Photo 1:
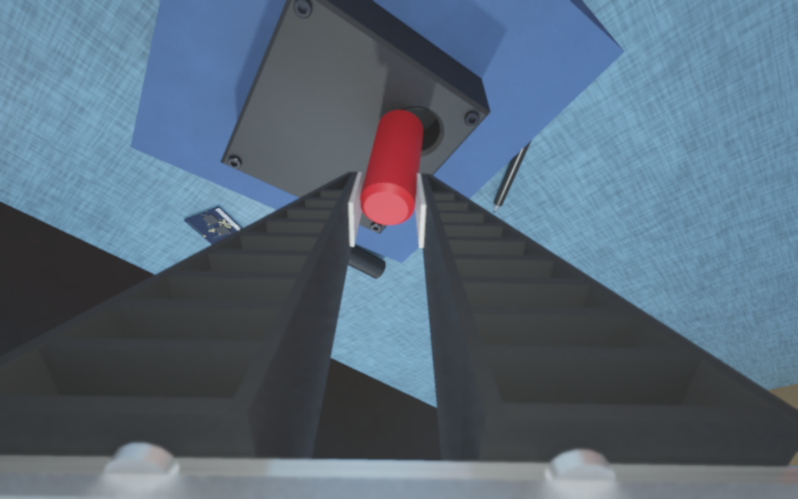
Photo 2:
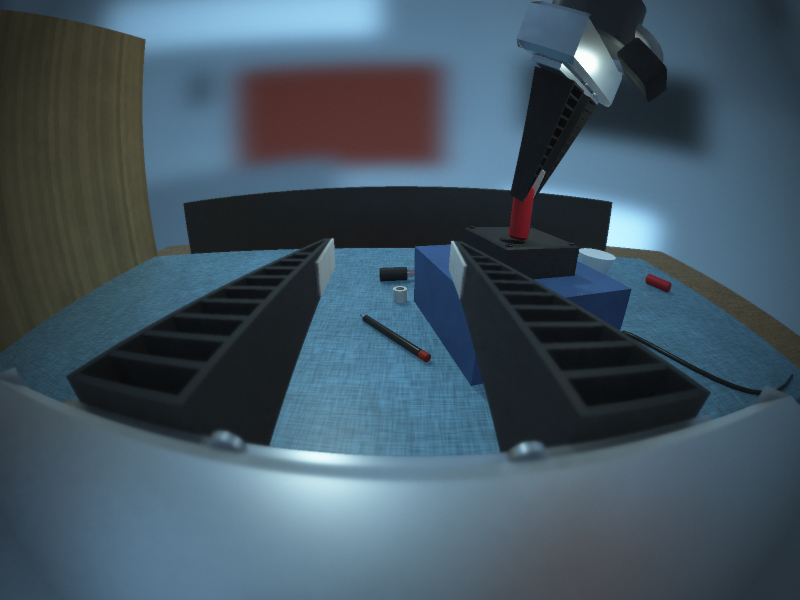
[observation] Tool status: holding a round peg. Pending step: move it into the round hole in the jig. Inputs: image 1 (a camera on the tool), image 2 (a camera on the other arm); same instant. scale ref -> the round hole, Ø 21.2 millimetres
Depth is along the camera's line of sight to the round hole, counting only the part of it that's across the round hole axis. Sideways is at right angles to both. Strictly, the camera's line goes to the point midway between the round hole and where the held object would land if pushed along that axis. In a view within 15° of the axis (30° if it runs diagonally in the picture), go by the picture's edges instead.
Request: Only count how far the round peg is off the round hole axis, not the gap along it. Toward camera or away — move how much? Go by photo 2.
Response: 4.0 mm toward the camera.
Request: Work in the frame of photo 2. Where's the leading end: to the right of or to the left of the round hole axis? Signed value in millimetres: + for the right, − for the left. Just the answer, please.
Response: 5.3
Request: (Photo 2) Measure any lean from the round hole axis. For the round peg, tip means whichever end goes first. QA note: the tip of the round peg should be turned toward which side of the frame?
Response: Right
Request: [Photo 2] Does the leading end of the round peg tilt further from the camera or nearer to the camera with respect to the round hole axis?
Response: nearer
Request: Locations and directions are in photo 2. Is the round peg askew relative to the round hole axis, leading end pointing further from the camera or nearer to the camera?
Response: nearer
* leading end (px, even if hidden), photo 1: (400, 128)
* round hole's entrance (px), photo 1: (414, 133)
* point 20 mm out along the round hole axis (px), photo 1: (415, 162)
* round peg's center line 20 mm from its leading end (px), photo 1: (395, 157)
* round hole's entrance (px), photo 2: (512, 240)
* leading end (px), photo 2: (518, 238)
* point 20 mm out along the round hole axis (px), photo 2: (514, 219)
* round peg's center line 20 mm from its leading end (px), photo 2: (521, 216)
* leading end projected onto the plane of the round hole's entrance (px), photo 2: (517, 240)
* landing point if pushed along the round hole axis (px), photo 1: (400, 125)
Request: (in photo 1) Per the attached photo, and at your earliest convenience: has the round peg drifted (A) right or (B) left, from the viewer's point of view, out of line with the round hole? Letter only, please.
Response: B
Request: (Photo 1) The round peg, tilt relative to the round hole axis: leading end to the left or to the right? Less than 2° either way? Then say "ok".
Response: right
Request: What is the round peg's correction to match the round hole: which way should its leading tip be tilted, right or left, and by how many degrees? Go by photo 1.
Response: Left, 5 degrees
